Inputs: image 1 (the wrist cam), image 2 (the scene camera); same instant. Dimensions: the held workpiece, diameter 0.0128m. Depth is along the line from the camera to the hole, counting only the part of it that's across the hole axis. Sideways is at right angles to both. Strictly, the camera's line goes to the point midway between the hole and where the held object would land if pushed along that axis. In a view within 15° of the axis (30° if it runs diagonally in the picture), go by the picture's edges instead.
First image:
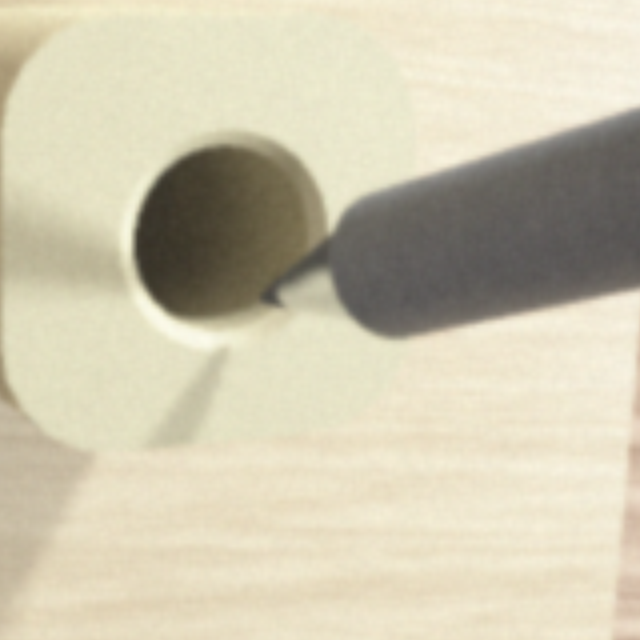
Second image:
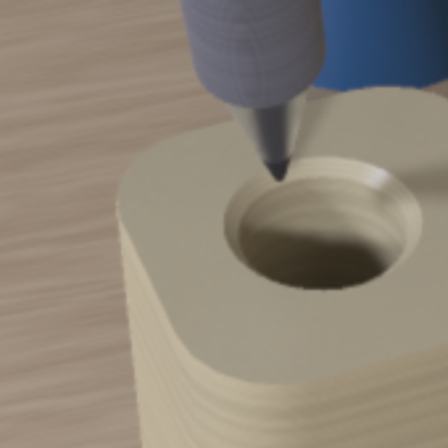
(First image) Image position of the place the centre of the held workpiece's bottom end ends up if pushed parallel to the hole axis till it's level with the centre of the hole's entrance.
[255, 293]

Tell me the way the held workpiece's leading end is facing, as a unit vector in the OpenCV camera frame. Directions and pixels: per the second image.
[0.08, 0.36, 0.93]

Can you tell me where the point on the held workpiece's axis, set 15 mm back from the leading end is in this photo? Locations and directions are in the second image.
[266, 92]

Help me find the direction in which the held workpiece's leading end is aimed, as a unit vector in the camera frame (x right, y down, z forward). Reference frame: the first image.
[-0.56, 0.25, 0.79]

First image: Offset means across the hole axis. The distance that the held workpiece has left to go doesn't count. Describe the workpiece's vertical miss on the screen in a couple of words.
Too far down

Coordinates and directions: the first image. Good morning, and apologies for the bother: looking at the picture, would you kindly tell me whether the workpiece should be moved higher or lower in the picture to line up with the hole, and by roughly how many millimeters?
Higher, by 3.9 mm

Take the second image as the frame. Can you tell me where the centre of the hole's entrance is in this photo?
[322, 221]

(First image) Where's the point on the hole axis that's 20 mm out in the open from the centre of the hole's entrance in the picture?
[308, 266]

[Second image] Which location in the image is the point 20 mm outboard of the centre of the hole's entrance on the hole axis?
[321, 63]

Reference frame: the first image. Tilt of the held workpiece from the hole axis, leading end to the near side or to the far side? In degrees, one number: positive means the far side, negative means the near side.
-4

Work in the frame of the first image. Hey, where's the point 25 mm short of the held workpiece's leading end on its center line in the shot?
[414, 258]

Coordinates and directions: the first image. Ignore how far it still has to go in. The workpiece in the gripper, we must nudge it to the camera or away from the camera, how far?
To the camera, 4.5 mm.

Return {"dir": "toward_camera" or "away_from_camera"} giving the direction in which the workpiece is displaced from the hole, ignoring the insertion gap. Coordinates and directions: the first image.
{"dir": "away_from_camera"}

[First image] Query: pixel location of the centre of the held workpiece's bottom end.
[265, 297]

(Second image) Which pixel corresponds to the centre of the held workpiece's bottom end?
[279, 176]

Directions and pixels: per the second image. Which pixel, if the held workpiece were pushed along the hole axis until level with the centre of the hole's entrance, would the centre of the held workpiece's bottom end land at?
[280, 197]

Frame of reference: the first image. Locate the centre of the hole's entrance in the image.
[227, 239]

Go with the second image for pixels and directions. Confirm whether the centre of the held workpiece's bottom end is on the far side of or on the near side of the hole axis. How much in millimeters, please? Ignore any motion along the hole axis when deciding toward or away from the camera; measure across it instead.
4.0 mm to the far side

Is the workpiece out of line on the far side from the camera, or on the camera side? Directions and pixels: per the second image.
On the far side from the camera, 4.0 mm.
